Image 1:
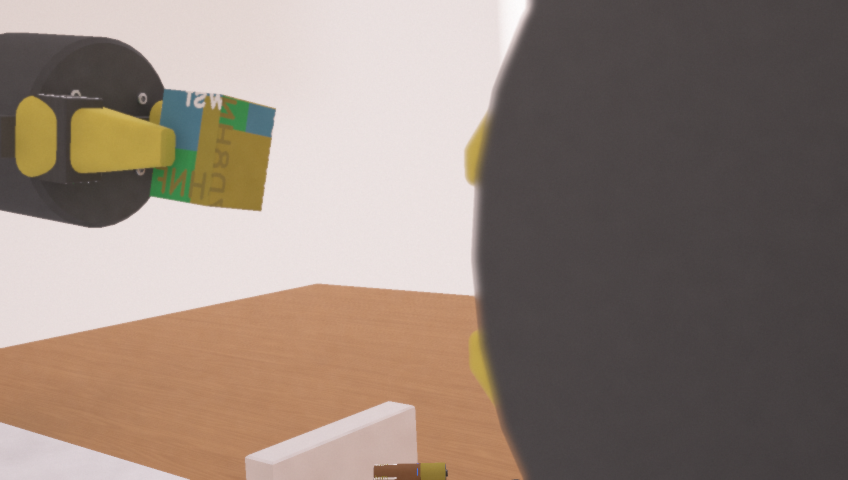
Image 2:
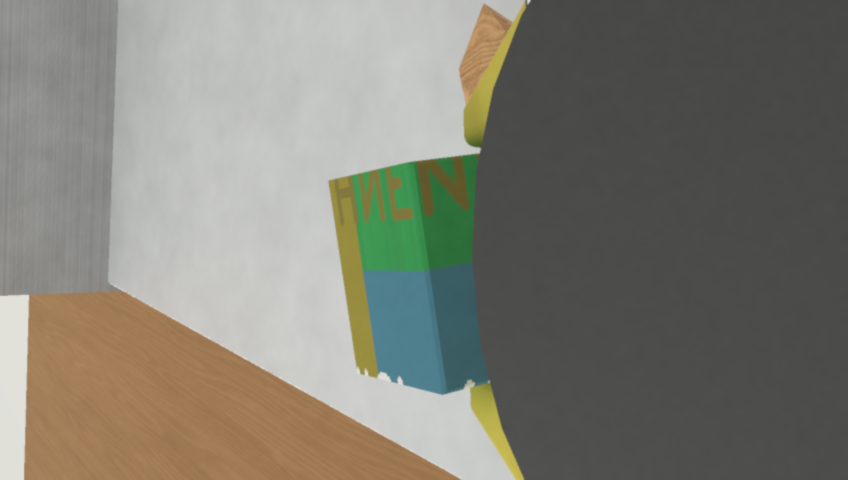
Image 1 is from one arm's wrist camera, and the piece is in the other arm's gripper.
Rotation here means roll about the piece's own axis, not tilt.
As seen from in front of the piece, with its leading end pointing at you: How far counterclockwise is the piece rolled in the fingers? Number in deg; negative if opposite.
-8
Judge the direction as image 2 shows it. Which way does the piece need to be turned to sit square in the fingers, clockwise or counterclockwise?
Clockwise
